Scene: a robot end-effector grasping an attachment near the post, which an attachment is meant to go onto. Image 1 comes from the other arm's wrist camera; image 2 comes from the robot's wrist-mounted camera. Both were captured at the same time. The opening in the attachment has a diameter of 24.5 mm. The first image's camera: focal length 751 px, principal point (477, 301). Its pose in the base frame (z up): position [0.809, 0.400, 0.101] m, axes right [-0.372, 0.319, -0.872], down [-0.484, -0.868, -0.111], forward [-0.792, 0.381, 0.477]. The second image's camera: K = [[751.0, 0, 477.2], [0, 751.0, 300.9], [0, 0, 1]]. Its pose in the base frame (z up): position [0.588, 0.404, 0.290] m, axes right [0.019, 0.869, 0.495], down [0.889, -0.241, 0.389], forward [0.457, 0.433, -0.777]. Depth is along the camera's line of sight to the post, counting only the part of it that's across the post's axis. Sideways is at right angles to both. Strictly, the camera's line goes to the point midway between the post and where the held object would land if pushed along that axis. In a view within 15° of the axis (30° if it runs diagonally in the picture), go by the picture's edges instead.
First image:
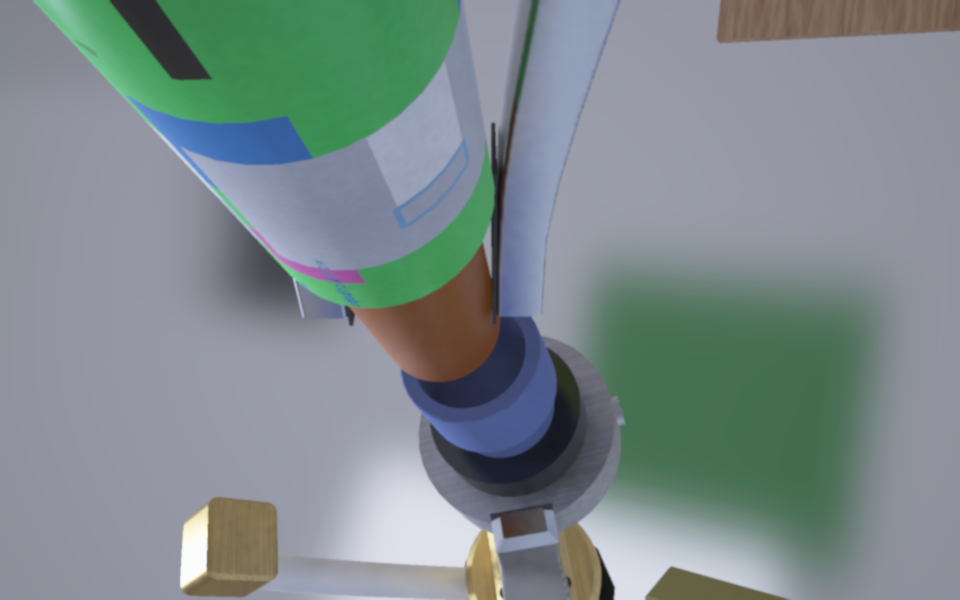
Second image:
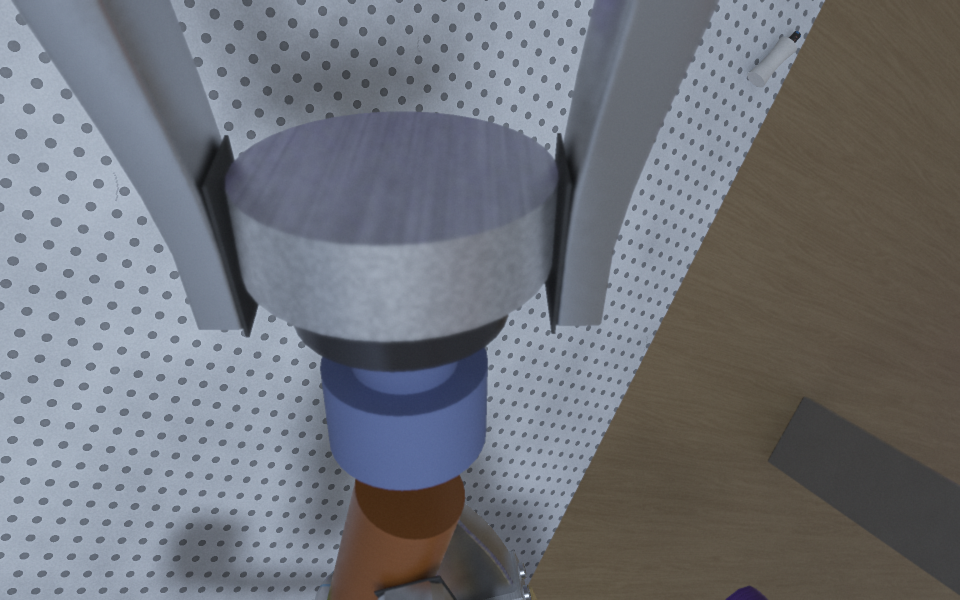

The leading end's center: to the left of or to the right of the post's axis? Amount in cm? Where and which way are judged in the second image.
Left, 0.39 cm
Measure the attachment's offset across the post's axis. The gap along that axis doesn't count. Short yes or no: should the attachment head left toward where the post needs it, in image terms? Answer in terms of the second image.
No
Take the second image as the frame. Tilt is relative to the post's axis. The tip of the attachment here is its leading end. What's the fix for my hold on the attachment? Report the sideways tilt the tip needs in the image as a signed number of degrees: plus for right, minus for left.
-14°
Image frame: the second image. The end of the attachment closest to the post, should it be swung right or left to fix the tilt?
It should be swung left.
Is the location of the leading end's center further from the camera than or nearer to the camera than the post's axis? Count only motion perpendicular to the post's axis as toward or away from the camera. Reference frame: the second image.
Further
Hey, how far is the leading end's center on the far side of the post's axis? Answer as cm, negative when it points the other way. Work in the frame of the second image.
0.28
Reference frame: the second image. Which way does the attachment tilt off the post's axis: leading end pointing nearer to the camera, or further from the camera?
Nearer
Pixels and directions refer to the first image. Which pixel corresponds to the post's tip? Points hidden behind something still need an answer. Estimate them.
(440, 323)
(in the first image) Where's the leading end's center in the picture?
(468, 353)
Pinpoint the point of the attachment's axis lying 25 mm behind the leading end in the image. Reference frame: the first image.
(497, 399)
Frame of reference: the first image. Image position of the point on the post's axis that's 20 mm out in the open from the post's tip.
(453, 350)
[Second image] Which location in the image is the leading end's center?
(408, 432)
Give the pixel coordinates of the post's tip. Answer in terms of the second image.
(410, 489)
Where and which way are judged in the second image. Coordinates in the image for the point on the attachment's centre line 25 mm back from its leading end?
(403, 329)
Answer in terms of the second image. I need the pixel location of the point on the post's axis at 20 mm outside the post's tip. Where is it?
(430, 428)
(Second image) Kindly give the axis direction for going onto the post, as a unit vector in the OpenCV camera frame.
[-0.24, 0.73, 0.64]
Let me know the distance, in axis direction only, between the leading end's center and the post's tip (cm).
1.38 cm
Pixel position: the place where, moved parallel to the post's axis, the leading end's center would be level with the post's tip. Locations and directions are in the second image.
(396, 473)
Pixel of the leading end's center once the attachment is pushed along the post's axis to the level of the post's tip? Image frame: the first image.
(461, 335)
